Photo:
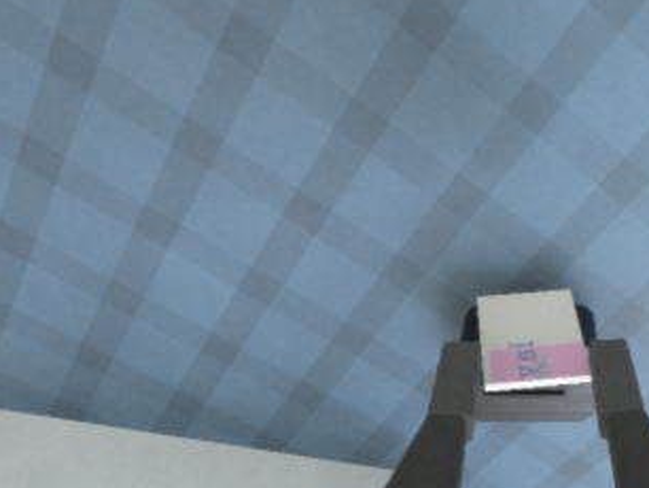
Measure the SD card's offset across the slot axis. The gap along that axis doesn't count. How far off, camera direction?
36.5 mm too close to the camera.

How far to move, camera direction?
36.5 mm away from the camera.

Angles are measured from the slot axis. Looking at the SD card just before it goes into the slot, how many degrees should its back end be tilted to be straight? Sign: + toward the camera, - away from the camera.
+4.2°

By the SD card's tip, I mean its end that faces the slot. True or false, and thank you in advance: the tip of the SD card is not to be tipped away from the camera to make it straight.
False

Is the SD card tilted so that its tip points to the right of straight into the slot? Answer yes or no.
no
